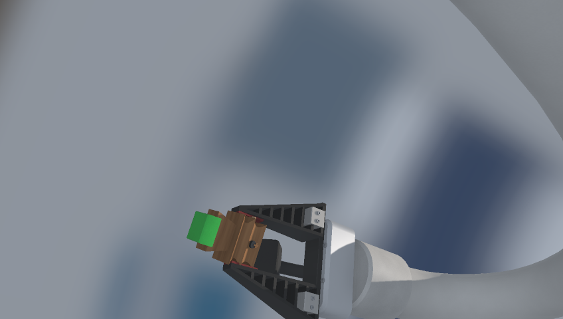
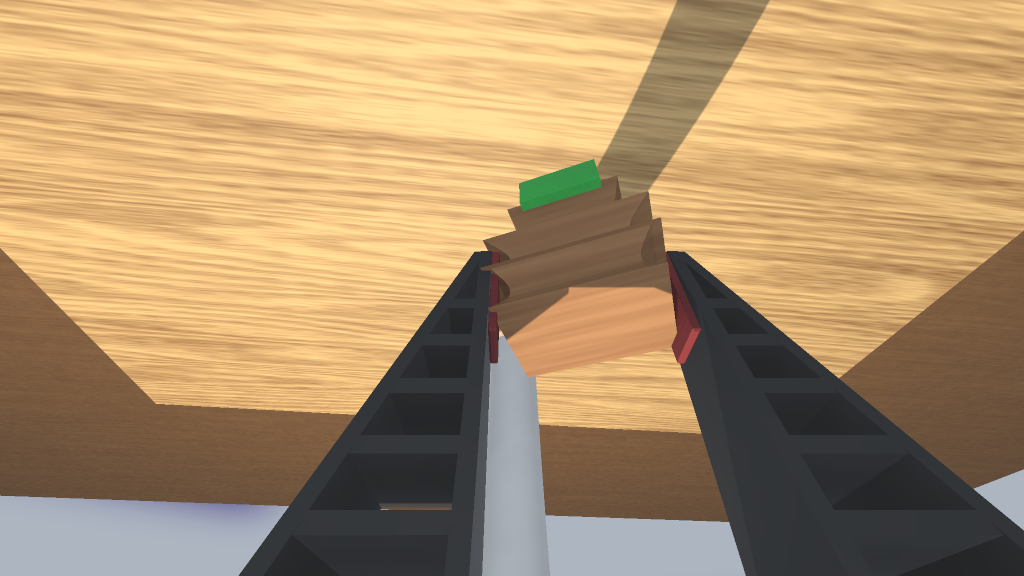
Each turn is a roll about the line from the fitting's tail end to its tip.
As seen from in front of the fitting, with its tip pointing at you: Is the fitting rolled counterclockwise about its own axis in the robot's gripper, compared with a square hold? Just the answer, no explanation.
No

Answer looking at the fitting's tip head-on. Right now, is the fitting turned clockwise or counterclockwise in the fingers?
Clockwise

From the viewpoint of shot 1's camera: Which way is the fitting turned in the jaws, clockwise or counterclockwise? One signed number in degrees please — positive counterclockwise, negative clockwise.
-20
